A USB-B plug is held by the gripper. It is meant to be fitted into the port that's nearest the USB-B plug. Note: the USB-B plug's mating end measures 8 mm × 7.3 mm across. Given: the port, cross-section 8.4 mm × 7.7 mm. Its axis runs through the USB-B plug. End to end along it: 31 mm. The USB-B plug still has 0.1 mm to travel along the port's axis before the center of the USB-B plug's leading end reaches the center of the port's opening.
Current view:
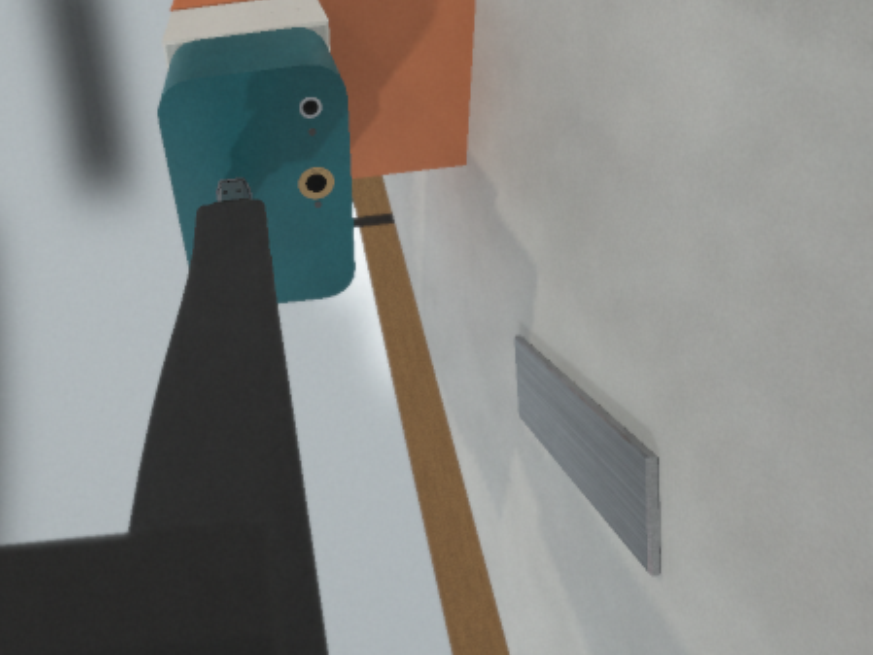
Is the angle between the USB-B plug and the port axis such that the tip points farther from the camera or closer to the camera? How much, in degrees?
Can't tell exactly from this view: probably between 4° closer and 28° farther. A closer look or another angle would help.
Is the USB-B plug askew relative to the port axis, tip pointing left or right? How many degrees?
Unclear from this view: probably between 22° left and 10° right. I'd look again from closer, or from another side.
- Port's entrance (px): (233, 192)
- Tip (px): (233, 193)
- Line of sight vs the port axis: 29°
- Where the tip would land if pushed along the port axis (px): (233, 192)
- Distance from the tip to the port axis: 0.0 mm
